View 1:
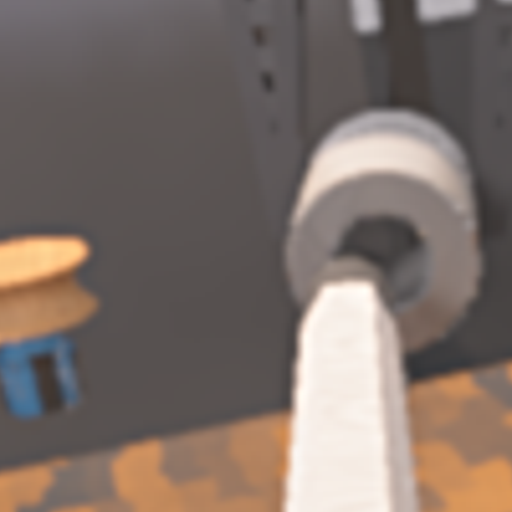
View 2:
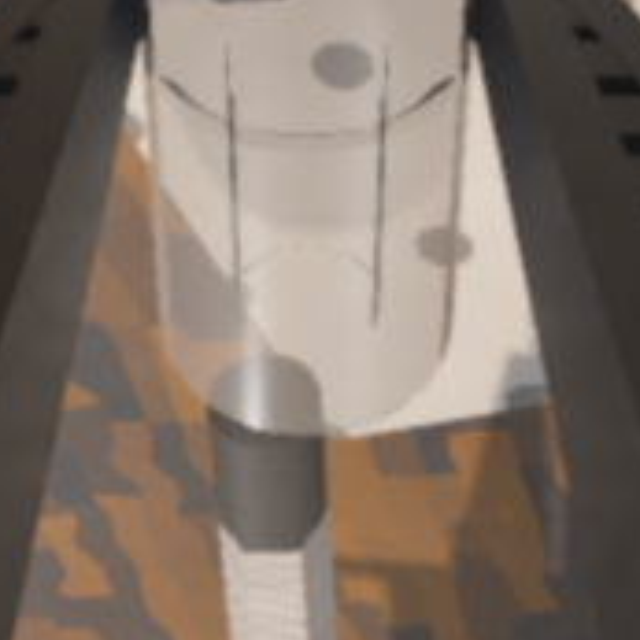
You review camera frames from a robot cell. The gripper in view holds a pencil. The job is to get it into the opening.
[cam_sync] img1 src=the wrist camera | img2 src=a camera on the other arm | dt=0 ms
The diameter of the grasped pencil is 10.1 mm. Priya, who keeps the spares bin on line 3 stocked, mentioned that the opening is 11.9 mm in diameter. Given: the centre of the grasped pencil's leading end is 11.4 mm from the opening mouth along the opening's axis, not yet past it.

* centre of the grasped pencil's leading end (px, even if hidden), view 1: (348,298)
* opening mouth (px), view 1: (382,263)
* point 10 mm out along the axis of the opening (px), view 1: (380,284)
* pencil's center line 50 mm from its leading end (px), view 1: (350,402)
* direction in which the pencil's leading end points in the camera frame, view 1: [-0.03, -0.31, 0.95]
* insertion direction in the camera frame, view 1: [0.01, -0.37, 0.93]
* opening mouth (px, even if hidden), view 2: (307,308)
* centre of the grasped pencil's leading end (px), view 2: (263,389)
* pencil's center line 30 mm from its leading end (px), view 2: (282,623)
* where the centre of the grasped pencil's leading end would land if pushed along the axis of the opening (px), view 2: (261,296)
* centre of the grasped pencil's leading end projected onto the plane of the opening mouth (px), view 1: (352,274)
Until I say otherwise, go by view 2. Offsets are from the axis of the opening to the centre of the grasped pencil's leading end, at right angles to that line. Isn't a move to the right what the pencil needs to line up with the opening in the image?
Yes
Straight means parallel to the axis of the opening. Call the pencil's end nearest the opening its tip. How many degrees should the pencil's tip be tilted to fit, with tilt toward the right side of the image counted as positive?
3°
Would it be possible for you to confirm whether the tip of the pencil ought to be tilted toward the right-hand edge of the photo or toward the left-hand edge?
It ought to be tilted toward the right-hand edge.
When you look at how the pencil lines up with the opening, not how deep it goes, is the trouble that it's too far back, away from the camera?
Yes
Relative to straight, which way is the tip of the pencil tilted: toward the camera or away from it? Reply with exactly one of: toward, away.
away
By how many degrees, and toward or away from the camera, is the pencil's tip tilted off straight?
4 degrees, away from the camera.
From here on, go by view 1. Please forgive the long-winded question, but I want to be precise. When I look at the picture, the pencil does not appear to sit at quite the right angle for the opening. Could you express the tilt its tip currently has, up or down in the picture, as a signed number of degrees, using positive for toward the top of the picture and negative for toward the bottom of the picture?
-4°
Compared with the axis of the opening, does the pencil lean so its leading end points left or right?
left
